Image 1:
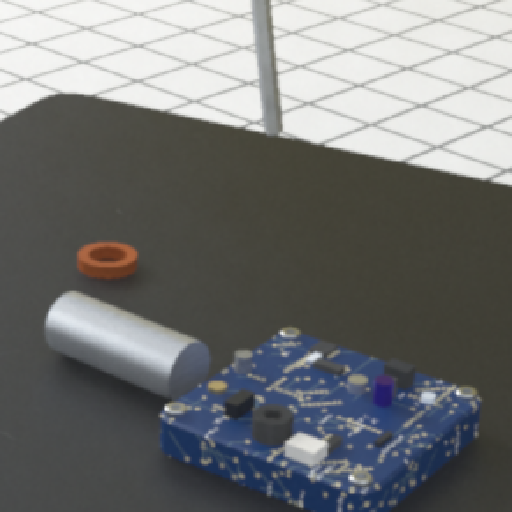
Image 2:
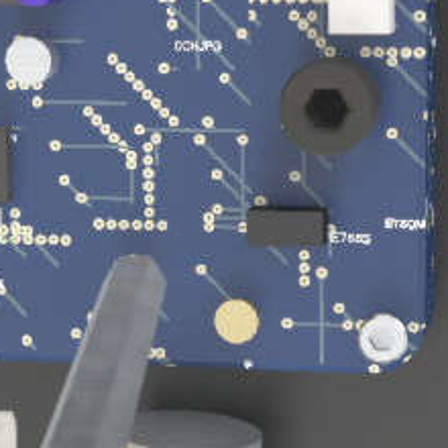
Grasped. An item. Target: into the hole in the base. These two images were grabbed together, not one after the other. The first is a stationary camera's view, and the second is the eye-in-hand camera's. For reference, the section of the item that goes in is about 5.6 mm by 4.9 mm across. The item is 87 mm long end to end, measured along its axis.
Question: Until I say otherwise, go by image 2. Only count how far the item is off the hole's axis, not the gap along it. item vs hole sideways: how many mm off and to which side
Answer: 3 mm, left

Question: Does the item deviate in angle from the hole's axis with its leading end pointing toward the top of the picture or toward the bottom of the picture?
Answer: Up

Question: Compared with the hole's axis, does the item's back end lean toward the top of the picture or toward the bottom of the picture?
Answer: Down

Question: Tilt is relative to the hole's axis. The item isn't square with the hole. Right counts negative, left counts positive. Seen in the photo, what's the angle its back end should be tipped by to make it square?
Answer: 10°

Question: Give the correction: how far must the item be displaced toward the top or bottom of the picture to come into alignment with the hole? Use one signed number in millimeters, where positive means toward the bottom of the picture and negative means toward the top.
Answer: -6 mm
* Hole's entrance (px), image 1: [273, 413]
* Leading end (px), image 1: [273, 132]
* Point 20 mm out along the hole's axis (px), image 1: [276, 355]
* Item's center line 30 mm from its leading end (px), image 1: [264, 36]
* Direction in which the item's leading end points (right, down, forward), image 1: [0.10, 0.83, 0.55]
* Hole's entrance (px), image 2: [325, 109]
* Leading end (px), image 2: [135, 281]
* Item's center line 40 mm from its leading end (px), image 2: [95, 411]
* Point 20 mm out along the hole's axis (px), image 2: [299, 125]
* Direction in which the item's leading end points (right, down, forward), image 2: [0.00, -0.20, 0.98]
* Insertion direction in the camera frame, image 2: [0.18, -0.16, 0.97]
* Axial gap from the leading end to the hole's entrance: 89 mm
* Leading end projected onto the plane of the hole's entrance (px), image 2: [305, 157]
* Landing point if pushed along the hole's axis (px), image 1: [261, 403]
